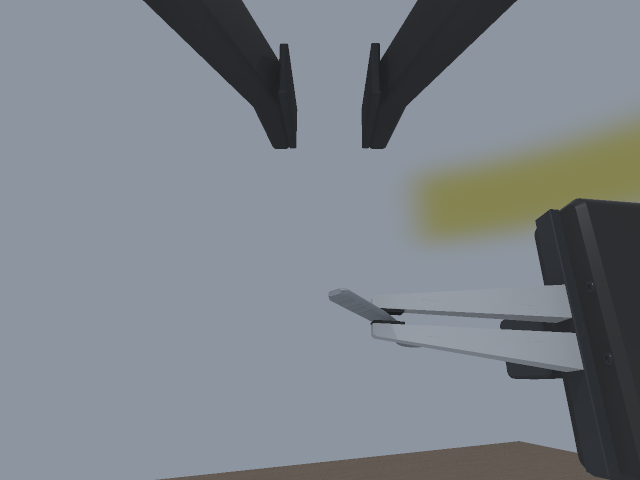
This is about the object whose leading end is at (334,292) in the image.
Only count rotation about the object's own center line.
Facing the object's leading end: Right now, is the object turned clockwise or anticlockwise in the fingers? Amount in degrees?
anticlockwise, 10.4 degrees

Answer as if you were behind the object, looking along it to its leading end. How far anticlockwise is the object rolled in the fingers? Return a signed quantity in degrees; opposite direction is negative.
-10.4
